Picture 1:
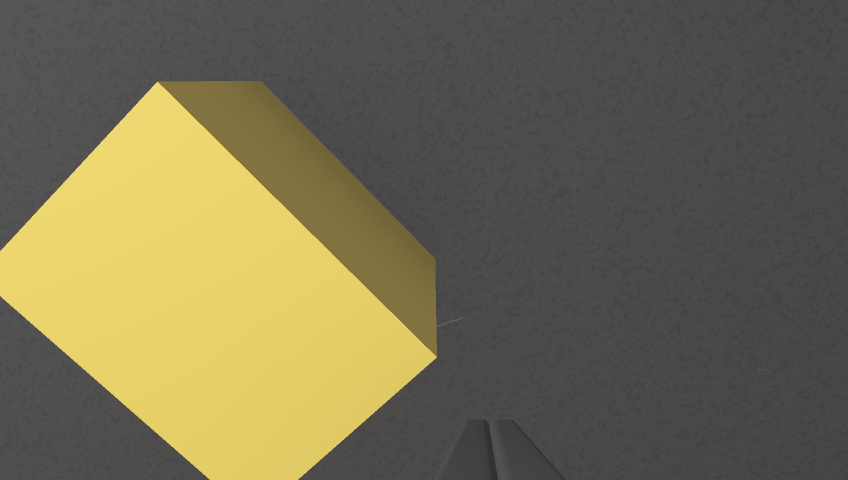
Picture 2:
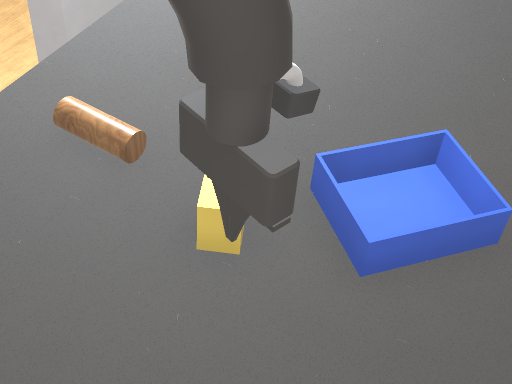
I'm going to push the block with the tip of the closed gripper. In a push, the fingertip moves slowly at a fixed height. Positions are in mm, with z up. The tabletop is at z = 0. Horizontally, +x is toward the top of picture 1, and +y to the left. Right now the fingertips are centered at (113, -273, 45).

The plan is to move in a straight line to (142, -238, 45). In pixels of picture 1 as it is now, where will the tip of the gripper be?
(288, 278)

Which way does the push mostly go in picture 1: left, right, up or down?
left

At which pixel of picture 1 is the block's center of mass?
(258, 265)

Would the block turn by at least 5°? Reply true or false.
true

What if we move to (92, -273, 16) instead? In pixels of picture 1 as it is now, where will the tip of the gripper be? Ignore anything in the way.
(477, 447)
